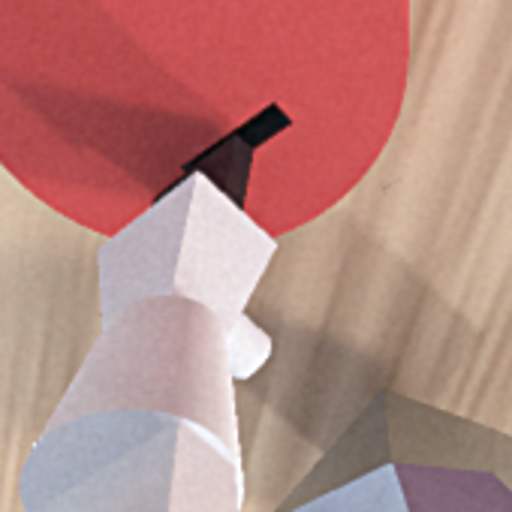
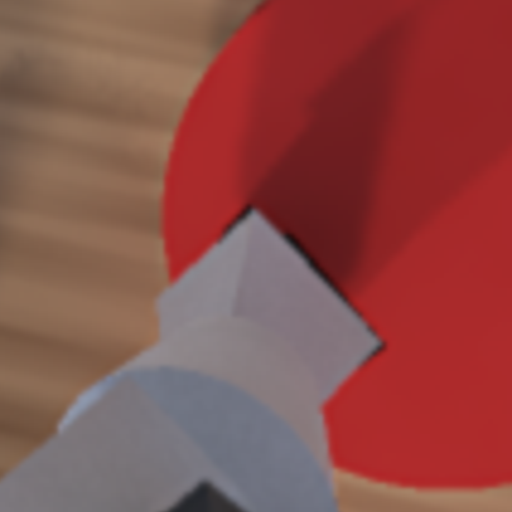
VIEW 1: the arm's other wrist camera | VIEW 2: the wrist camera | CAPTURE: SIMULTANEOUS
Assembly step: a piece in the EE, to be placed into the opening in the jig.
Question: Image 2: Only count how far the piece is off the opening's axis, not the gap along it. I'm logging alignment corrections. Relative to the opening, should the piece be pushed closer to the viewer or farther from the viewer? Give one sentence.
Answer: It should be pushed farther from the viewer.
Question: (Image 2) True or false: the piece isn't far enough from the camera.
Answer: True
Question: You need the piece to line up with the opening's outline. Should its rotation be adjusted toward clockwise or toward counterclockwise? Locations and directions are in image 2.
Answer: It should be adjusted toward clockwise.
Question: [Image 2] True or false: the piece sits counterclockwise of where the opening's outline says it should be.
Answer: True.
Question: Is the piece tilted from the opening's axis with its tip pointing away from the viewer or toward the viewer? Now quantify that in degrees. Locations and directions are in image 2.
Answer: 1° toward
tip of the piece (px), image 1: (203, 172)
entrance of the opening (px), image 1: (235, 145)
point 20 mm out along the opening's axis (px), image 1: (217, 226)
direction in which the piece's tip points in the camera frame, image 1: [0.19, -0.58, 0.80]
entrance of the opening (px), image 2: (324, 299)
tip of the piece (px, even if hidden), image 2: (289, 265)
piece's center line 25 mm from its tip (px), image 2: (258, 346)
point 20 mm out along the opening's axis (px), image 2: (306, 364)
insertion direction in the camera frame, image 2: [0.18, -0.22, 0.96]
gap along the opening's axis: 1.5 mm
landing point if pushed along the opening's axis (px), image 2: (290, 261)
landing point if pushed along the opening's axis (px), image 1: (204, 167)
